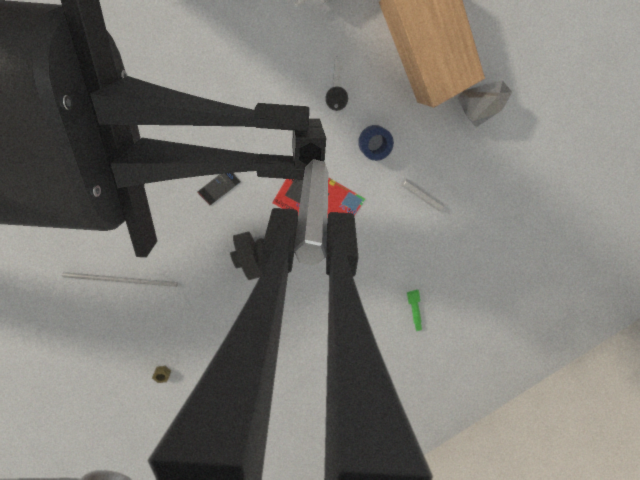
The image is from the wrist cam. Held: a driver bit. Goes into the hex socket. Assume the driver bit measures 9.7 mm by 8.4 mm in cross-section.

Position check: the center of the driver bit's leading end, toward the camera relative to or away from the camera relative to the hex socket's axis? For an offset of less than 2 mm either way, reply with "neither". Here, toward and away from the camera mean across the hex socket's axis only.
away
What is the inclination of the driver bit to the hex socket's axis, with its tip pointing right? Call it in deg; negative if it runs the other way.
7
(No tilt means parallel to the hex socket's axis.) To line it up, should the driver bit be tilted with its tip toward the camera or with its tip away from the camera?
Tilt it 2° with its tip toward the camera.
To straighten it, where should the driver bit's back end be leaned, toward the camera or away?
It should be leaned away from the camera.
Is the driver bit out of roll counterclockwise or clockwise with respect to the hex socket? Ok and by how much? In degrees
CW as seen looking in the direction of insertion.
counterclockwise, 21°
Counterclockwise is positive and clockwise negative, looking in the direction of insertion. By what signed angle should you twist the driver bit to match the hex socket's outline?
-21°
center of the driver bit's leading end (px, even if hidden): [316, 169]
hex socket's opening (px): [310, 154]
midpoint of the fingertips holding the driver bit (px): [312, 221]
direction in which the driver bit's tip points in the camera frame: [0.03, -0.58, 0.82]
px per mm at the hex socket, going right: 2.5
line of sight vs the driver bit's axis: 24°
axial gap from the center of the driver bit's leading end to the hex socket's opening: 1.2 mm
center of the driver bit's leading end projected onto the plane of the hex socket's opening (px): [316, 168]
